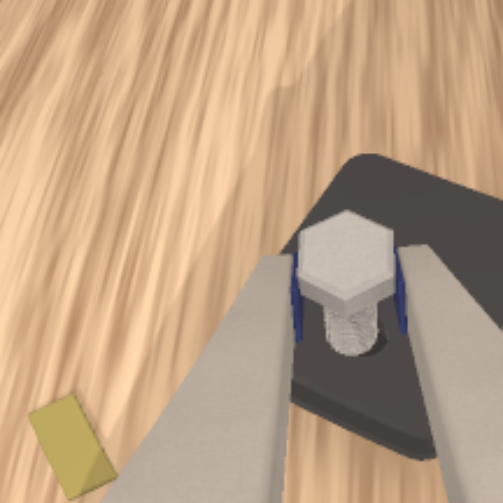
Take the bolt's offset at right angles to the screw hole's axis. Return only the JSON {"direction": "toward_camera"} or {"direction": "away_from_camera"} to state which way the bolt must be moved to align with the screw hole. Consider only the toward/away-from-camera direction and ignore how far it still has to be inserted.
{"direction": "away_from_camera"}
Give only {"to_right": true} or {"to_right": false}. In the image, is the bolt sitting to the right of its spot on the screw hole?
{"to_right": false}
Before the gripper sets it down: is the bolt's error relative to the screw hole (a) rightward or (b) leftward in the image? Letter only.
b
